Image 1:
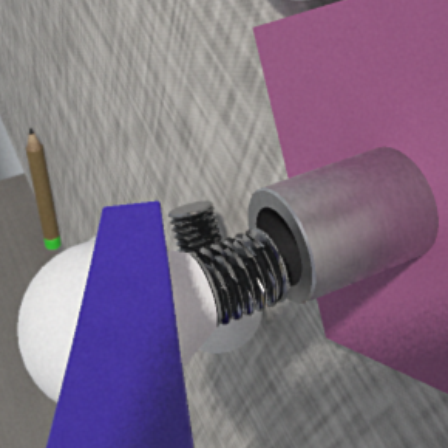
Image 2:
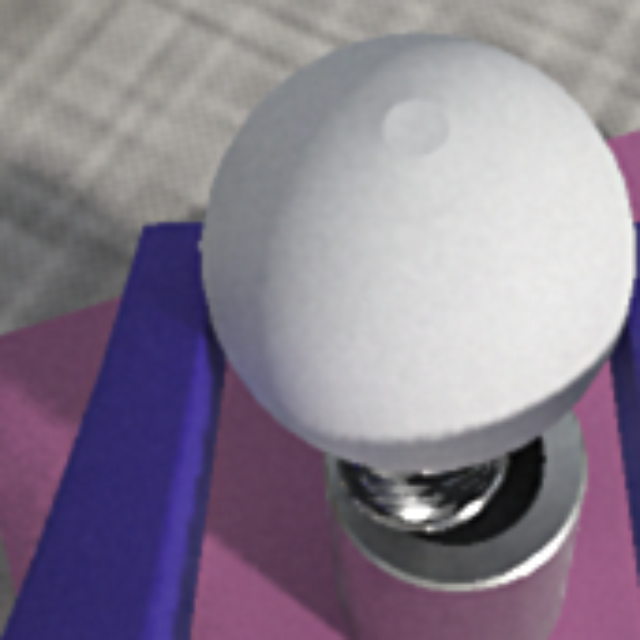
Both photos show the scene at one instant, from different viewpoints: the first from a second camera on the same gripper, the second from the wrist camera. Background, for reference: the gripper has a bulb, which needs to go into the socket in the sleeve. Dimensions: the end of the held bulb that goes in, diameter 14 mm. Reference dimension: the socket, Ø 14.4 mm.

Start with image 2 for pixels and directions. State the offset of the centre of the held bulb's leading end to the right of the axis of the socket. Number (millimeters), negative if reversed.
-3
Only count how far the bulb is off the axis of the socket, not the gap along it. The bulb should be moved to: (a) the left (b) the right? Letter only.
b
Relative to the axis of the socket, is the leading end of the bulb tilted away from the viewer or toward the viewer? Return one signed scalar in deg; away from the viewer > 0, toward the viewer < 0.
-1
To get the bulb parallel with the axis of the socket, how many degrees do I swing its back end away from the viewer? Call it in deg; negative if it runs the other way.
-1
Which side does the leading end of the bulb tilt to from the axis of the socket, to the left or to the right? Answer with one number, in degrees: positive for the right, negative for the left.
0
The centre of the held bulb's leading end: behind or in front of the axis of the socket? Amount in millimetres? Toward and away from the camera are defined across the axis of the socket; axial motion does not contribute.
0 mm
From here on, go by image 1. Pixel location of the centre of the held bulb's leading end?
(269, 264)
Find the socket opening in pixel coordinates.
(277, 246)
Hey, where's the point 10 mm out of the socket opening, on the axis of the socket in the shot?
(227, 265)
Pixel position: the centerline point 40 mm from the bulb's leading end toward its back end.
(51, 346)
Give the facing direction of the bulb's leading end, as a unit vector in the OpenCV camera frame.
[0.91, -0.30, 0.28]
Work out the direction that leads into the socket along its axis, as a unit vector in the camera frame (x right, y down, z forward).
[0.91, -0.30, 0.30]
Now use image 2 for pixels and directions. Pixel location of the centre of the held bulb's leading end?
(420, 450)
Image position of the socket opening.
(455, 457)
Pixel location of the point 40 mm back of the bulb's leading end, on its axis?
(417, 171)
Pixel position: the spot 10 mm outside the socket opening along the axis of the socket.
(457, 403)
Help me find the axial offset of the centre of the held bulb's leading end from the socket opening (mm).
2 mm
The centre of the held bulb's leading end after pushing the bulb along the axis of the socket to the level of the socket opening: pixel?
(420, 461)
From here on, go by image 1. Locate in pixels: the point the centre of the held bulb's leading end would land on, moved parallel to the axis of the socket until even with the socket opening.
(279, 260)
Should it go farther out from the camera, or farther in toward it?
Farther in toward the camera, 1 mm.
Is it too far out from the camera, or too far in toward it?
Too far out from the camera, 1 mm.
